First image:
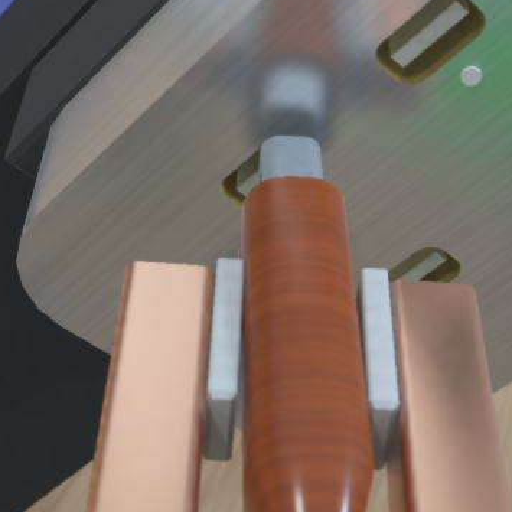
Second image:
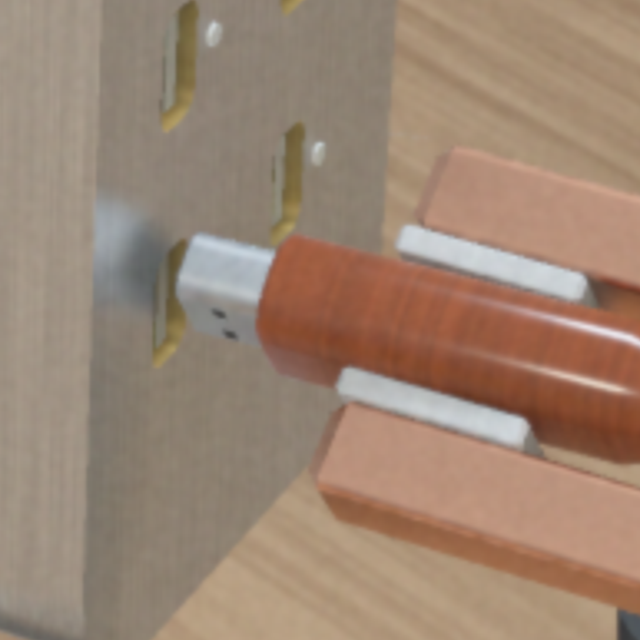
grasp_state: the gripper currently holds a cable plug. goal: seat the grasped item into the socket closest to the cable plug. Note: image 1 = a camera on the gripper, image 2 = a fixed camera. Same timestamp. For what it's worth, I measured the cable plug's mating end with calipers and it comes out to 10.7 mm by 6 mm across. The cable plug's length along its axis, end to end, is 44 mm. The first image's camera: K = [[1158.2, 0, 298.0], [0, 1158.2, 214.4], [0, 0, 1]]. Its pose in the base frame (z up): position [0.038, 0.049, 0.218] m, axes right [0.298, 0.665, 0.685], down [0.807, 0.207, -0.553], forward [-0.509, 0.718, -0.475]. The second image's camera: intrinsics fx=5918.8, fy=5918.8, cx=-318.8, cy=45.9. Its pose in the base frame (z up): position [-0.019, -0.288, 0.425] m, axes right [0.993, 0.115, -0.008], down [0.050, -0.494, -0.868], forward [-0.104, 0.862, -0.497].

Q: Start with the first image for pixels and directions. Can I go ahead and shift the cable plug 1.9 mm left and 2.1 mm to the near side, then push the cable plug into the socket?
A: Not yet. That move goes the wrong way. Tilt the cable plug's rear end 3° left and 3° to the near side, pivoting on its tip. Twist it 38° clockwise, as seen from its rear end. Move the cable plug 1.9 mm left and 2.1 mm to the far side. Then guide it straight in.

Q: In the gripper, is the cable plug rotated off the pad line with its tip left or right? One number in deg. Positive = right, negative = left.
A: -3
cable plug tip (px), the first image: (287, 174)
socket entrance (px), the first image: (268, 175)
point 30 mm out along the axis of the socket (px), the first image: (262, 393)
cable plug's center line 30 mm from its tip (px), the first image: (302, 412)
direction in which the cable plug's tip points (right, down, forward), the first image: [-0.05, -0.70, 0.72]
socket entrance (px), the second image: (170, 303)
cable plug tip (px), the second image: (195, 281)
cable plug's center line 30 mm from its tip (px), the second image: (537, 369)
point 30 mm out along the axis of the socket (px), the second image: (499, 401)
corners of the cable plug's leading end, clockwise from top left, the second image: (195, 224), (219, 272), (196, 337), (171, 289)
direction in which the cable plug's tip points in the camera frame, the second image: [-0.90, -0.22, 0.38]
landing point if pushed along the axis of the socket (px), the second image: (171, 274)
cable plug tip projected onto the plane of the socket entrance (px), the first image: (287, 160)

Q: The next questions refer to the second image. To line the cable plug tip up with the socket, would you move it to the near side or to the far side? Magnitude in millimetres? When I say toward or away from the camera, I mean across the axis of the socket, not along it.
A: far side, 1.6 mm

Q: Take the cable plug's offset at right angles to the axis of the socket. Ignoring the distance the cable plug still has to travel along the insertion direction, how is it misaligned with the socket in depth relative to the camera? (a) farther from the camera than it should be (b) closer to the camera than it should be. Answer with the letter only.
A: b

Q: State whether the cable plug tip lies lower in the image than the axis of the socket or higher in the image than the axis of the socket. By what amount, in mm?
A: higher, 2.4 mm

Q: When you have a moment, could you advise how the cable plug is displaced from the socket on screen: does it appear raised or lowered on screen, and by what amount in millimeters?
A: Raised, 2.4 mm
